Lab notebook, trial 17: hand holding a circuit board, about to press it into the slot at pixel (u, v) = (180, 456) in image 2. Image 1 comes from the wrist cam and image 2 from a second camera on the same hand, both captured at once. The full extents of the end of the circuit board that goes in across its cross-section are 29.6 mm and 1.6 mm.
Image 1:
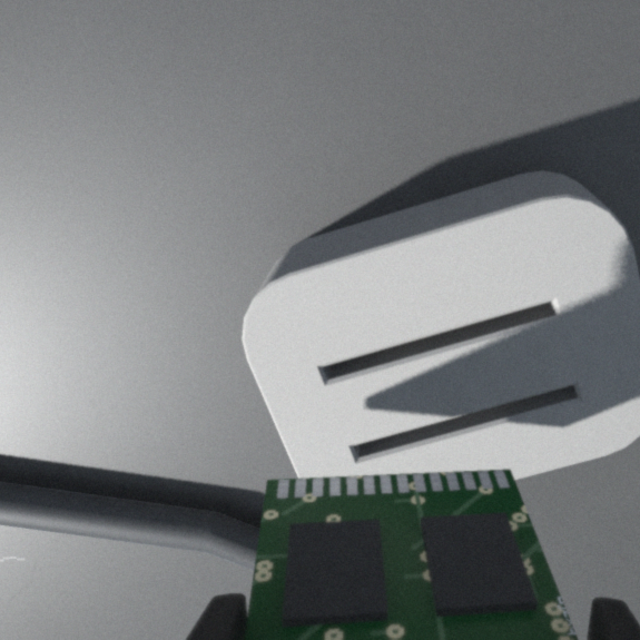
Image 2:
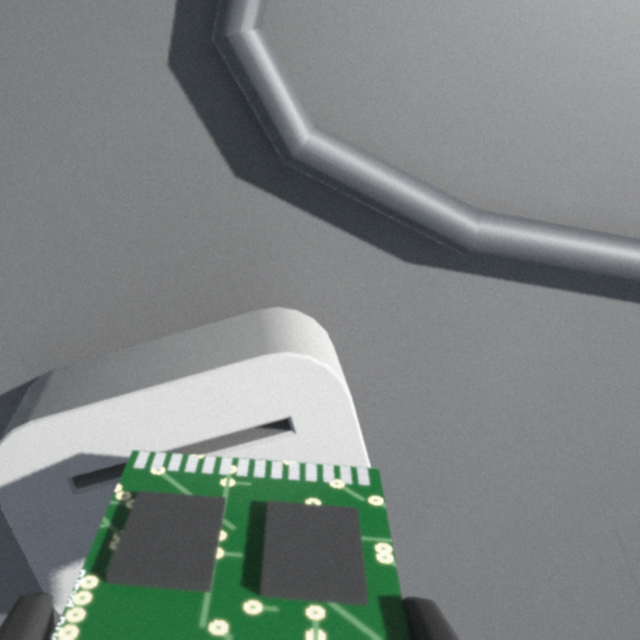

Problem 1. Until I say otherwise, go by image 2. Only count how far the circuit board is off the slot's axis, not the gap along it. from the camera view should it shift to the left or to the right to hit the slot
to the left

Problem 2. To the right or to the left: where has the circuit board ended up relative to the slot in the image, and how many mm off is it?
To the right, 9.3 mm

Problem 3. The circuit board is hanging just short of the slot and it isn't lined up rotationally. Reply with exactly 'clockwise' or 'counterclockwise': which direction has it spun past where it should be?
clockwise

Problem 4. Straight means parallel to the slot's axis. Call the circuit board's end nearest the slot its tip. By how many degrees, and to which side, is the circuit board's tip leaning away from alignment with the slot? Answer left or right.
6 degrees, right

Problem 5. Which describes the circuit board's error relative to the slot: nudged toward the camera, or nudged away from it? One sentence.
It's nudged toward the camera.

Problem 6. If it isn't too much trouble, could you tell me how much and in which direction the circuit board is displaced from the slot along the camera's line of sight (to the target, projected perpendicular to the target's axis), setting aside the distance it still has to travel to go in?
3.6 mm toward the camera

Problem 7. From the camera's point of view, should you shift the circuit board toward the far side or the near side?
The far side
